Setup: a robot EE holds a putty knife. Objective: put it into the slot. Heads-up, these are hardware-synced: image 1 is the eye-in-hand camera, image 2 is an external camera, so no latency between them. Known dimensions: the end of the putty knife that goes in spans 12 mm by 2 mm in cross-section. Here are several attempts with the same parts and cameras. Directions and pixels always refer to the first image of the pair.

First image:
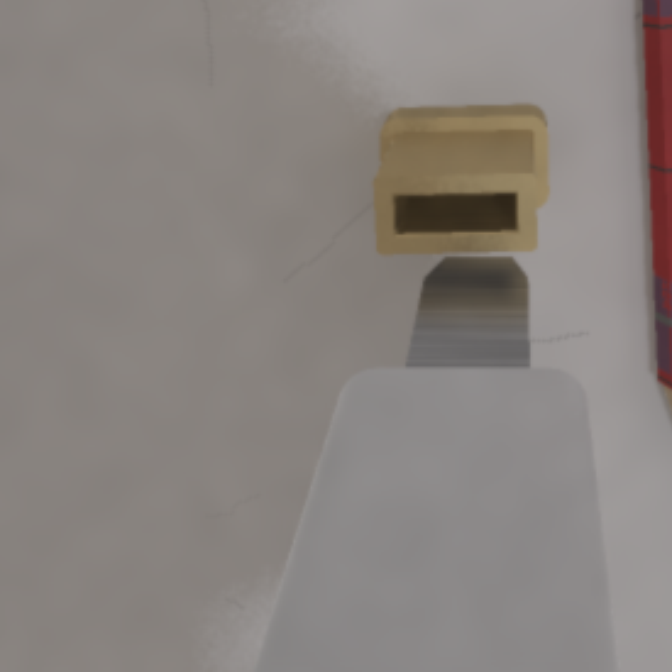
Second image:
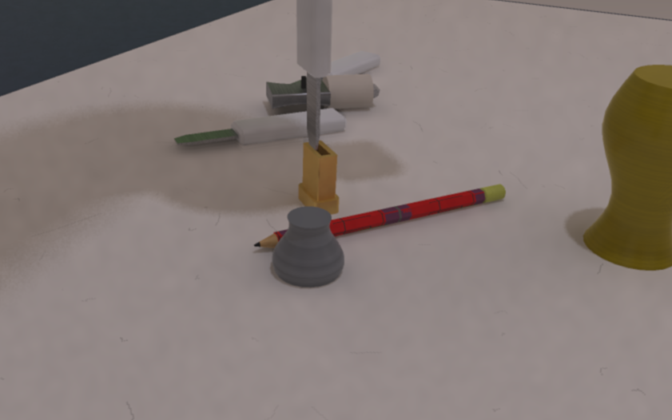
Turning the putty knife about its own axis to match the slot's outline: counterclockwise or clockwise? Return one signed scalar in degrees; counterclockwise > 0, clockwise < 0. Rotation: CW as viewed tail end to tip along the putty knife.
2
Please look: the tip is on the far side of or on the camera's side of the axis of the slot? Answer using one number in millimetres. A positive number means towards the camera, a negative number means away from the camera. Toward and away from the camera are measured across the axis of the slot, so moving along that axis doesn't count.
-4.5
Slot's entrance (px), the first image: (455, 214)
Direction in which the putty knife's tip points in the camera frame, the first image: [0.00, -0.21, 0.98]

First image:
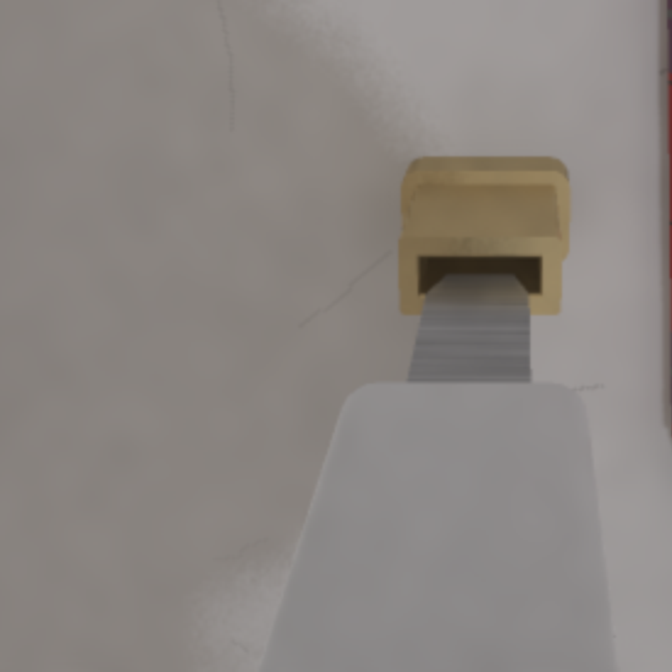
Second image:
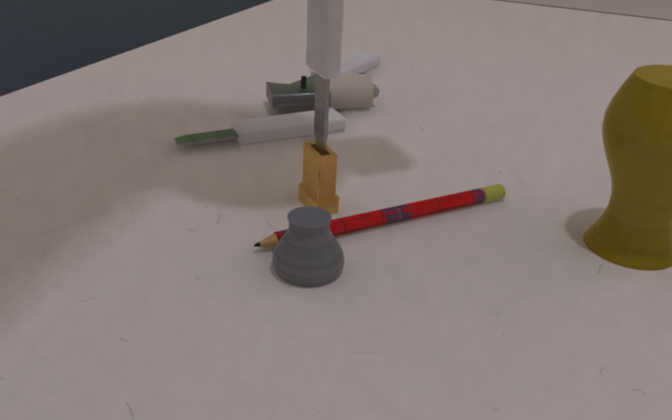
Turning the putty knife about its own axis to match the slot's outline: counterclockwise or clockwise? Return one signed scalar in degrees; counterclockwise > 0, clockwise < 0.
0
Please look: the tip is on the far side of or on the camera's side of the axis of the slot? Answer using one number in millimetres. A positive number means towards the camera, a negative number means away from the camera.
0.0
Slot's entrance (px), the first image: (480, 276)
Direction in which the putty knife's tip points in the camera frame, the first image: [0.00, -0.19, 0.98]

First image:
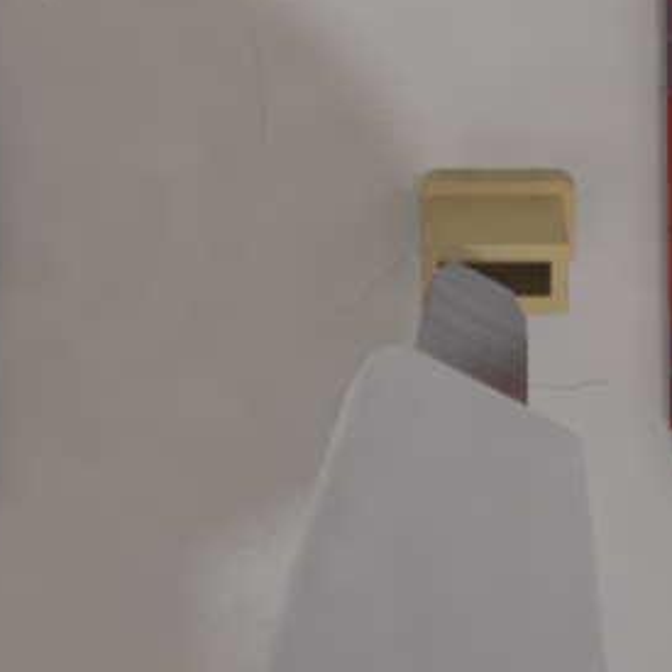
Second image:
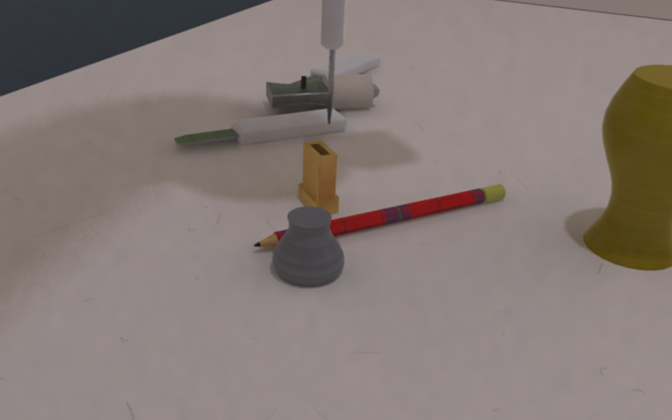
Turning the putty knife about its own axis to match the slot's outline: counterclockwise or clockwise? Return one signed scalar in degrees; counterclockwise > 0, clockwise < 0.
29
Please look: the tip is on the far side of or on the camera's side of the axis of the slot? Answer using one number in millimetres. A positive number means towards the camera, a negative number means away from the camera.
5.1
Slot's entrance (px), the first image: (494, 280)
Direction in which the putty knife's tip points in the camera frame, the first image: [0.00, -0.19, 0.98]

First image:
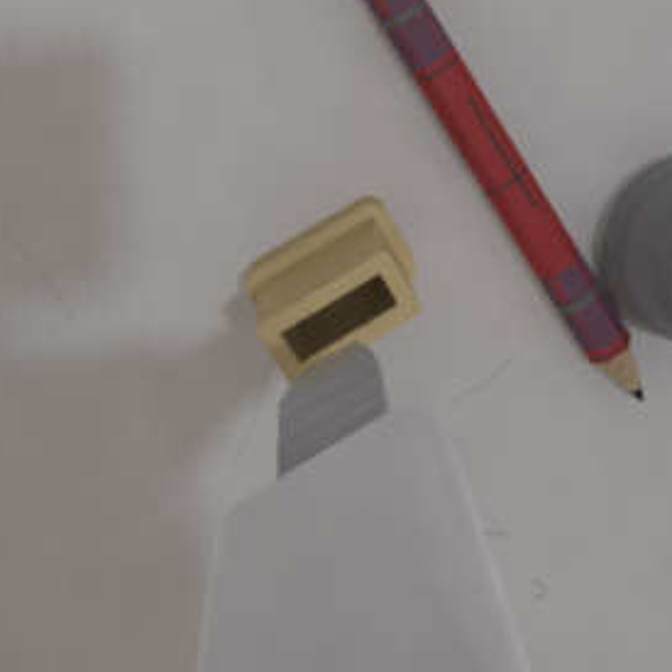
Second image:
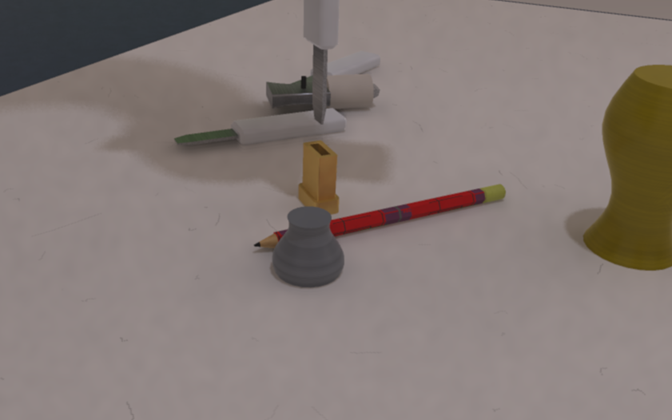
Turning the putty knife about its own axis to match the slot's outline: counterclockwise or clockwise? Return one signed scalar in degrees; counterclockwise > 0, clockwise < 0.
0
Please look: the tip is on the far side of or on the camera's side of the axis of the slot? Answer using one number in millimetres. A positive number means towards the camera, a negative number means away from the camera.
-1.0
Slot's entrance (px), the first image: (340, 319)
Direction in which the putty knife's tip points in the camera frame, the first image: [-0.19, -0.09, 0.98]
